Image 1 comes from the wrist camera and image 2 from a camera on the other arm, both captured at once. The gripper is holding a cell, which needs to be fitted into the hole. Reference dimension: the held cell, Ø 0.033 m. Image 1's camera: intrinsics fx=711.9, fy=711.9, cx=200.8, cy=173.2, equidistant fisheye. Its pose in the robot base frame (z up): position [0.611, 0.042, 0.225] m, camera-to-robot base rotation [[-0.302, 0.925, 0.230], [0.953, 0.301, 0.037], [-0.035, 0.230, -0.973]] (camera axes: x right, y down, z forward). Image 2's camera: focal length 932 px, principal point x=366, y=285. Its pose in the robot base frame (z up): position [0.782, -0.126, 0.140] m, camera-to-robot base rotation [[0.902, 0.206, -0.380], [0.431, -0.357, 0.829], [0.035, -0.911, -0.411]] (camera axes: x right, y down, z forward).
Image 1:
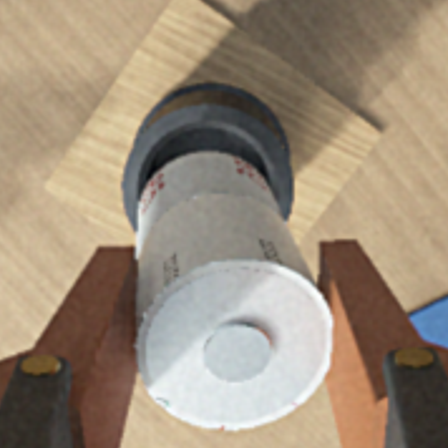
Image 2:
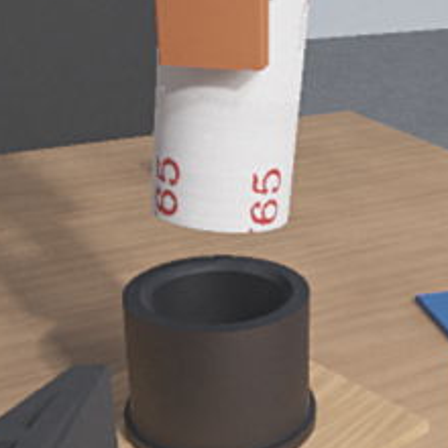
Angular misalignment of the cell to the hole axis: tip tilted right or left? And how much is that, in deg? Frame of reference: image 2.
left, 5.8 deg
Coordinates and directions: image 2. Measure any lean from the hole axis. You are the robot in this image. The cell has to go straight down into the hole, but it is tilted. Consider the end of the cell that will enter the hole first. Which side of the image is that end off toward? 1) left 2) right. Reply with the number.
1
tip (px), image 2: x=219, y=213
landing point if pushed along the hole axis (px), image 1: x=208, y=195
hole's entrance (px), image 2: x=217, y=290
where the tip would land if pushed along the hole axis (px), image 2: x=222, y=290
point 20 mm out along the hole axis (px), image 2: x=214, y=215
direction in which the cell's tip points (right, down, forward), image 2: [-0.12, 0.94, 0.32]
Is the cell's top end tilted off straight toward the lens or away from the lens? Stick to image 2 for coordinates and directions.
Away from the lens, 4.7 degrees.
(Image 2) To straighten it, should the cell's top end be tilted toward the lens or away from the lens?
Toward the lens, 4.7 degrees.
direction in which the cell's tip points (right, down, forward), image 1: [-0.07, -0.30, 0.95]
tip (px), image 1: x=206, y=217
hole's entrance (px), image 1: x=207, y=191
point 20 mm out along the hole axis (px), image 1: x=205, y=212
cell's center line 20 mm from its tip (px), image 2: x=225, y=132
